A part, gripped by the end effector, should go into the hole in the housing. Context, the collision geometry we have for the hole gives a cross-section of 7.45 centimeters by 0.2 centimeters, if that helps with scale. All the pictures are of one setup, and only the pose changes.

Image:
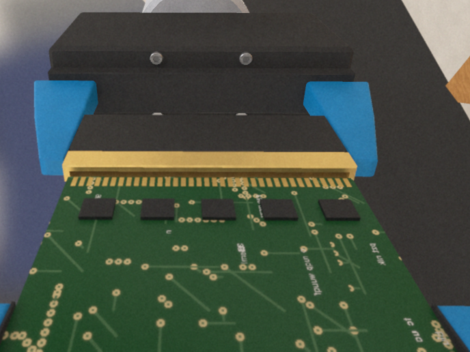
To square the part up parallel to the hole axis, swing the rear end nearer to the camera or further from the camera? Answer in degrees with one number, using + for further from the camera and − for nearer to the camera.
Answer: 0

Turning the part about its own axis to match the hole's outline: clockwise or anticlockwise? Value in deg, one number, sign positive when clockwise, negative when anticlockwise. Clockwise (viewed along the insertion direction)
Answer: 0

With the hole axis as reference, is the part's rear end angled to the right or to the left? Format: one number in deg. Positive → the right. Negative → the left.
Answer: 0

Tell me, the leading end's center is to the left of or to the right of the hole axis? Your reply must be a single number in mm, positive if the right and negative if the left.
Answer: 0

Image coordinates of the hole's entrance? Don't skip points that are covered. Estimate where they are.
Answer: [209, 174]

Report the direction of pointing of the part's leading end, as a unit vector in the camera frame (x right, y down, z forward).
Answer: [0.00, -0.45, 0.89]

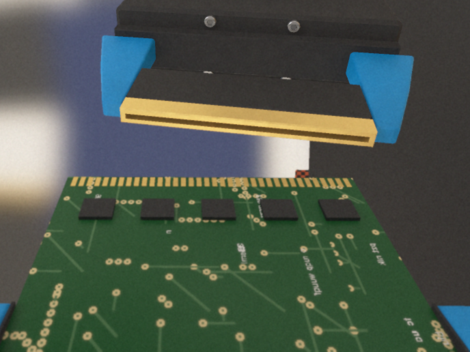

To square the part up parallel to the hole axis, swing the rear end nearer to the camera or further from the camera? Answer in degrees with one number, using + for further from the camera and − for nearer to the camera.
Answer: 6

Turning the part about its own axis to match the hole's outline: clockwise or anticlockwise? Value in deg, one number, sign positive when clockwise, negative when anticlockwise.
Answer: 0

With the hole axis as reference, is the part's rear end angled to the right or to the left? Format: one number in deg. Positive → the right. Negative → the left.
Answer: 10

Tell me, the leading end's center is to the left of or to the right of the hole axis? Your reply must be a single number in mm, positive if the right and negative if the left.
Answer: -7

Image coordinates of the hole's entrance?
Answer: [241, 127]

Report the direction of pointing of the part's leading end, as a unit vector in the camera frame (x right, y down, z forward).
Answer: [0.00, -0.45, 0.89]

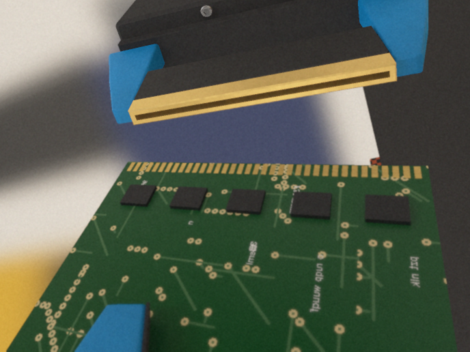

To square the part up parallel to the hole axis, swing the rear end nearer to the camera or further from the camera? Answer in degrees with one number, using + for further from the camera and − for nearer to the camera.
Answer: -5

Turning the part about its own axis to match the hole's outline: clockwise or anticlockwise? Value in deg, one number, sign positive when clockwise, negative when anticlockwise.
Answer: 0

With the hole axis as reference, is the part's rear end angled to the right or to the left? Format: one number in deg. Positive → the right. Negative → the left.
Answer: -11

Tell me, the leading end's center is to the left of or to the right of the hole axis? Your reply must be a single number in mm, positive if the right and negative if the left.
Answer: 1

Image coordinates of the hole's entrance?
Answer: [251, 97]

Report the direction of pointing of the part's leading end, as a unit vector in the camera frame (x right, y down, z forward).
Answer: [0.34, -0.57, 0.75]

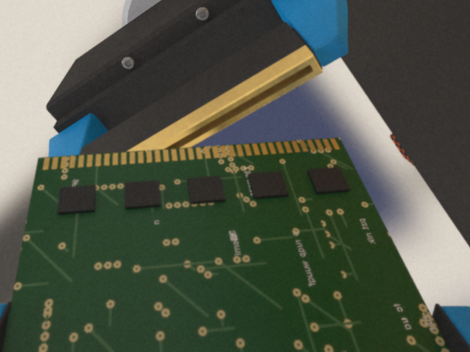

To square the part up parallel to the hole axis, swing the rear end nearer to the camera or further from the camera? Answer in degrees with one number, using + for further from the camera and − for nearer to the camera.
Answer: -17

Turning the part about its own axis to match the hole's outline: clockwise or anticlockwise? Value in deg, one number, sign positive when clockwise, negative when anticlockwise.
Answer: -34

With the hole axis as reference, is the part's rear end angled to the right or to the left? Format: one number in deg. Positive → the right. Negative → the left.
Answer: 6

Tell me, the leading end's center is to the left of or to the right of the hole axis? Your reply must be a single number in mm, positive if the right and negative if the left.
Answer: 3

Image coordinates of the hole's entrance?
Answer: [181, 143]

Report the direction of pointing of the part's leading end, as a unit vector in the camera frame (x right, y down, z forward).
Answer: [-0.10, -0.69, 0.72]

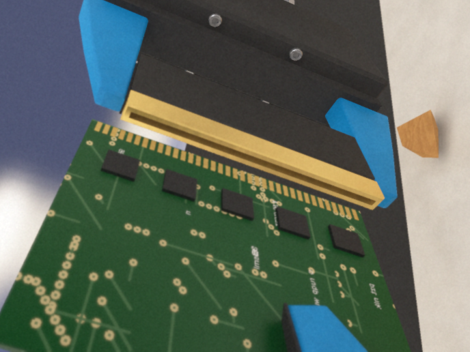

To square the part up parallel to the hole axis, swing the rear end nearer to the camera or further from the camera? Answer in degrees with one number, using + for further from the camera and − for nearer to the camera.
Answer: 1

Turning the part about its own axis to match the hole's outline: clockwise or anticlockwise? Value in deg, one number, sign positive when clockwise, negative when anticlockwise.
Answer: 3

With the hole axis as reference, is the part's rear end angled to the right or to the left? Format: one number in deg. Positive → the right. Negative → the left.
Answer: -2

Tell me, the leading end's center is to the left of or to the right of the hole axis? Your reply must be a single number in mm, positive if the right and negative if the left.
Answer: -8

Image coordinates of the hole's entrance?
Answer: [259, 161]

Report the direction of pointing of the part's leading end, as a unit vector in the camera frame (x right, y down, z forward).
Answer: [0.09, -0.54, 0.84]

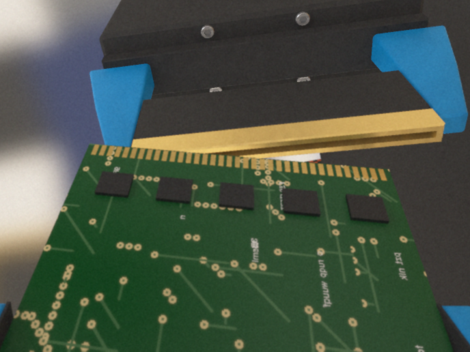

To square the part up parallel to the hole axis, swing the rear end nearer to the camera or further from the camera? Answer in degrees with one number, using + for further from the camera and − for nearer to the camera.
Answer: -6

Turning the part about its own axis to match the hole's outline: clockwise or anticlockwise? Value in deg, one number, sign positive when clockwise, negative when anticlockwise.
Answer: -10

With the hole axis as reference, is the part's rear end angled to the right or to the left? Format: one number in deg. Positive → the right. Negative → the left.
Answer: -6

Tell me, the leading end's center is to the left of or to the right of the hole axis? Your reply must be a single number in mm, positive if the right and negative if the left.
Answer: -12

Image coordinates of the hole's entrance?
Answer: [280, 149]

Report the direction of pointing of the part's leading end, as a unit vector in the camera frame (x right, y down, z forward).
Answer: [0.13, -0.62, 0.77]

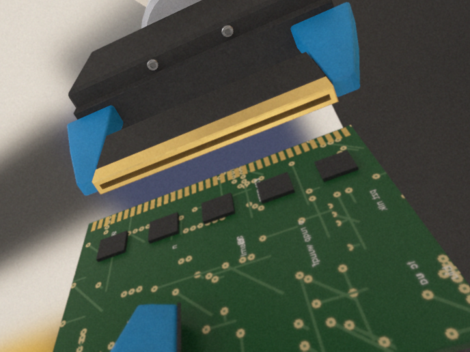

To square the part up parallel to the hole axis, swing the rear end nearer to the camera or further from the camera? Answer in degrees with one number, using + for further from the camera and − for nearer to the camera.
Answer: 0

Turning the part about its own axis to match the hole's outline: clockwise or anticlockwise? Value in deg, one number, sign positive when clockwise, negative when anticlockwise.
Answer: 0

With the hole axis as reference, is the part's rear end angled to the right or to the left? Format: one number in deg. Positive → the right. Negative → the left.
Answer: 0

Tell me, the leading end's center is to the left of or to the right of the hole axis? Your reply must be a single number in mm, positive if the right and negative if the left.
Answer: 0

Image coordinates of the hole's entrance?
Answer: [208, 144]

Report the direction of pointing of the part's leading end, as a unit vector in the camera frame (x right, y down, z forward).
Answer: [0.00, -0.45, 0.89]

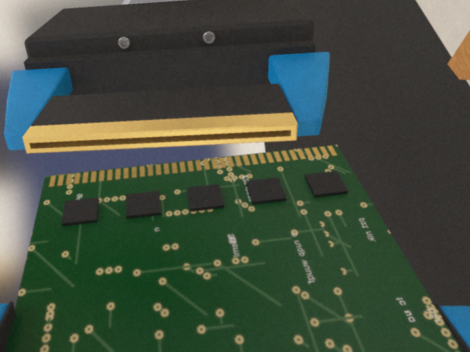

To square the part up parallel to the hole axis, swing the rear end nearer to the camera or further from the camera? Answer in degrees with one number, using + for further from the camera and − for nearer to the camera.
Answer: -9

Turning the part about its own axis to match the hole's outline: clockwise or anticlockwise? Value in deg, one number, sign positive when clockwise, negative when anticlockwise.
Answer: -1

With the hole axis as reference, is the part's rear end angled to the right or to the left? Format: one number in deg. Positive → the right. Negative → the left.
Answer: 8

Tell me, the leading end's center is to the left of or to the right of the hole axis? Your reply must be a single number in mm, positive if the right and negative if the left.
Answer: 10

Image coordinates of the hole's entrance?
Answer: [158, 139]

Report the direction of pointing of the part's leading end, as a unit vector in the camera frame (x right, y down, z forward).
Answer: [-0.10, -0.59, 0.80]
